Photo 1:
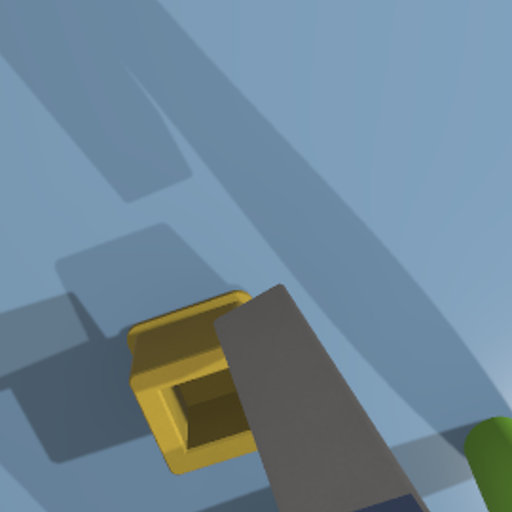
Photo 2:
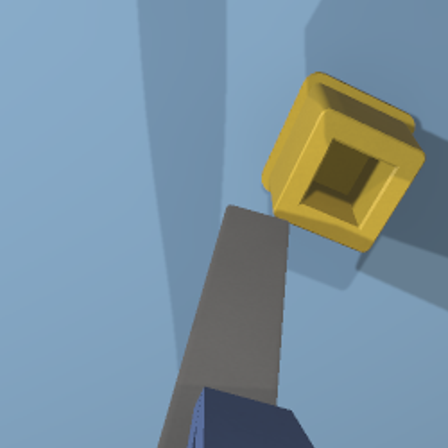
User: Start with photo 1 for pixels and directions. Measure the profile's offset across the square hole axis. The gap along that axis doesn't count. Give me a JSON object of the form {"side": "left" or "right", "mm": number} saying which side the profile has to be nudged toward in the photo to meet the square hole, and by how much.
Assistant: {"side": "left", "mm": 12.7}
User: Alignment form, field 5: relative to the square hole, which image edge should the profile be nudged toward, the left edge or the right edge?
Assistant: Left edge
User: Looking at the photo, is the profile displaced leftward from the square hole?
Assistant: No
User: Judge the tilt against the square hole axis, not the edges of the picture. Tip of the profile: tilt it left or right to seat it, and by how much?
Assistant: Right by 6°
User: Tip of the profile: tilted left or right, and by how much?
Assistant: Left by 6°
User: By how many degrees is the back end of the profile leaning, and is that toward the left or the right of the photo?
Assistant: 6°, toward the right.
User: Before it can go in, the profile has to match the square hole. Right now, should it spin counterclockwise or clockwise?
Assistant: clockwise
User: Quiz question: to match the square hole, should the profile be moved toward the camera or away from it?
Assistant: Away from it
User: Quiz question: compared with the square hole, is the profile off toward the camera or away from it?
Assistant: Toward it
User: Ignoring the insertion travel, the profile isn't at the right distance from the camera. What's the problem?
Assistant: It's too close to the camera.
